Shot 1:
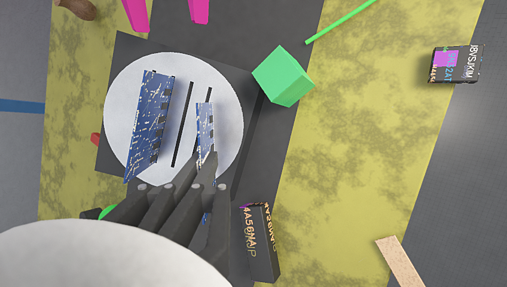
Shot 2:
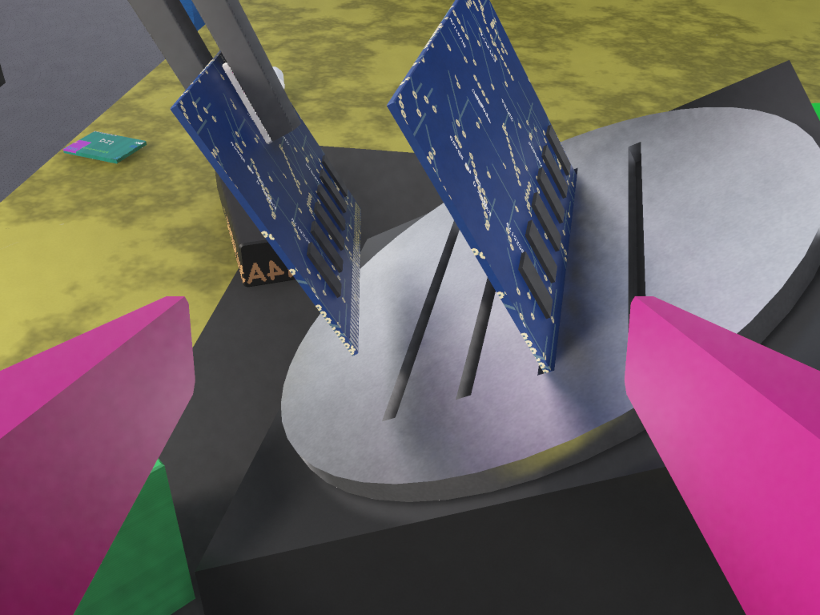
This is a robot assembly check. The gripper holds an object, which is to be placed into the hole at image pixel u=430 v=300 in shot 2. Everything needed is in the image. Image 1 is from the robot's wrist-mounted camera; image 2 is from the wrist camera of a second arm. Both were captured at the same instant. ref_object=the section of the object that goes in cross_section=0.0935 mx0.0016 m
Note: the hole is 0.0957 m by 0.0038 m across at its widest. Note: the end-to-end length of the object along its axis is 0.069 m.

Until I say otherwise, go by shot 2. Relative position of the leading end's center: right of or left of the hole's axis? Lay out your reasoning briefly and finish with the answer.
Leading end at [357, 270], hole at [430, 300]
Gap along the axis ≈ 11.8 mm
Pushed straight in, it lands at [378, 301]
Its miss has a component of 43.5 px left
Scale that way ≈ 3.54 px/mm
Offset = 43.5 / 3.54 = 12.3 mm
=> Left

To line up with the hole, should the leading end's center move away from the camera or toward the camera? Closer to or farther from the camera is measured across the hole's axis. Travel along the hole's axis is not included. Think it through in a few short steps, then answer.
Shot 2: leading end at [357, 270], hole at [430, 300]
Shot 1: leading end at [213, 148], hole at [199, 131]
Let g be the gap along the axis, d the offset away from shot 2's camera, and s the offset to the right in shot 2
s ≈ -12.3 mm
In shot 2 it looks 18.5 mm out along the axis: 0.91 g + 0.41 d + 0.01 s = 18.5
In shot 1 it looks 22.5 mm across the axis (down is positive): 0.93 d - 0.37 s = 22.5
Solving: g = 11.8 mm, d = 19.3 mm
=> Toward

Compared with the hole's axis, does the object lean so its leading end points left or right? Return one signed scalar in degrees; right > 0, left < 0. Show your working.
Leading end at [357, 270]
50 mm back along its center line: [256, 122]
If it were straight, that would be at [257, 120]
The difference has a component of 2.4 px left
At about 3.82 px/mm, that's 2.4 / 3.82 = 0.6 mm
Its tail end leans asin(0.6 / 50) = 1° that way, so its leading end points right
=> 1

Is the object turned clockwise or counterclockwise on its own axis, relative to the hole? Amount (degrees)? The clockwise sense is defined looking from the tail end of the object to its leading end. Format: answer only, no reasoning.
Counterclockwise, 17°

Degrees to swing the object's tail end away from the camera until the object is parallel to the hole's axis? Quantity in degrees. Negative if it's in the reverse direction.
1

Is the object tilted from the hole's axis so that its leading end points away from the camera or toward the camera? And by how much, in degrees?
Away, 1°

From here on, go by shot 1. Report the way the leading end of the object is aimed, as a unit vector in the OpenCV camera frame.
[-0.05, -0.19, 0.98]

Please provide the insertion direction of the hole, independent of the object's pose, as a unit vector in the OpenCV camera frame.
[-0.04, -0.21, 0.98]

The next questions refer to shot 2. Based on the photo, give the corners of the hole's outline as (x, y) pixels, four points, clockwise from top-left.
[454, 219], [464, 214], [395, 416], [382, 420]

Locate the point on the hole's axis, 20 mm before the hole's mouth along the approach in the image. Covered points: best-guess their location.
[393, 241]

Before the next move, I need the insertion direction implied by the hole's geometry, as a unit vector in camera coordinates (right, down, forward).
[0.50, 0.76, 0.41]

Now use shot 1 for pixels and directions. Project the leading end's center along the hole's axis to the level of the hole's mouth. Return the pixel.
[215, 145]
